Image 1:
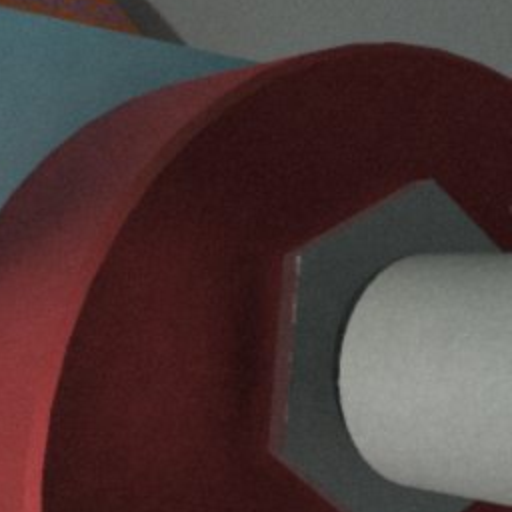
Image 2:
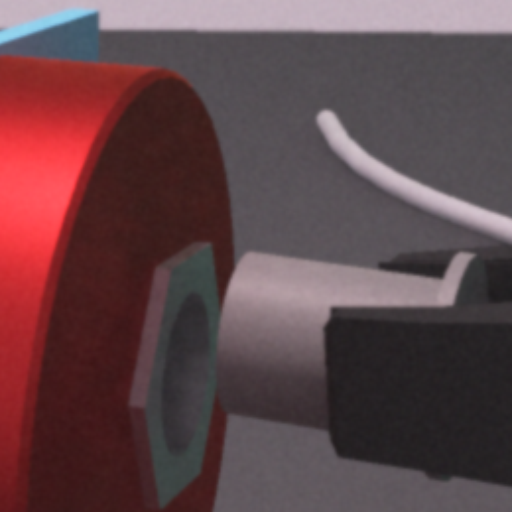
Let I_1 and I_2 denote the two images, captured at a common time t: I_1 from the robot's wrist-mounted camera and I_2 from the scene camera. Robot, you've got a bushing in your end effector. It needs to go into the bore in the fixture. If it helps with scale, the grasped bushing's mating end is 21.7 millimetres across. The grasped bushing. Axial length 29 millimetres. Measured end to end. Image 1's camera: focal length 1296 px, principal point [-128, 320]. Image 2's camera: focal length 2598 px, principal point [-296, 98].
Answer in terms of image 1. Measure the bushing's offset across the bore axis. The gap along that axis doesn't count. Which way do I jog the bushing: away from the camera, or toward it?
away
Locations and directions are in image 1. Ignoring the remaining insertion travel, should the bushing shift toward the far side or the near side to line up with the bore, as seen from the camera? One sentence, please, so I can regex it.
It should shift toward the far side.
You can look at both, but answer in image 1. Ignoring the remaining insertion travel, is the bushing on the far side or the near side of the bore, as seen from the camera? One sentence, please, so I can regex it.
It is on the near side.
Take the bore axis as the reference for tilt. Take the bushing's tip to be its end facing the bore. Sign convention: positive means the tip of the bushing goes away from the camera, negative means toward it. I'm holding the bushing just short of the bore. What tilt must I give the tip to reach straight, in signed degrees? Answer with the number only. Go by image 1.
2
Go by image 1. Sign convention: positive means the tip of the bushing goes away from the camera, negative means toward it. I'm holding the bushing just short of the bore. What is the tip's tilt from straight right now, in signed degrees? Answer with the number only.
-2
